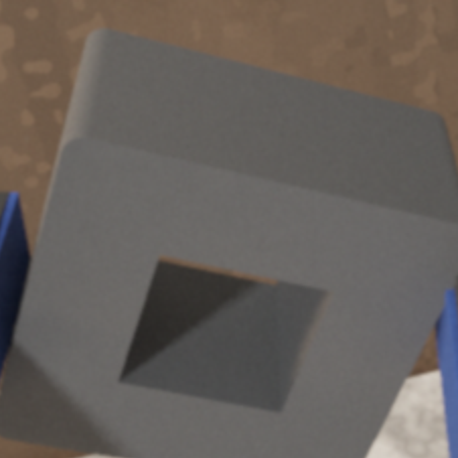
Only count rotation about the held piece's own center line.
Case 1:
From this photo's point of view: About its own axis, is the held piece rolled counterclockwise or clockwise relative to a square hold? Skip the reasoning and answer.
Clockwise
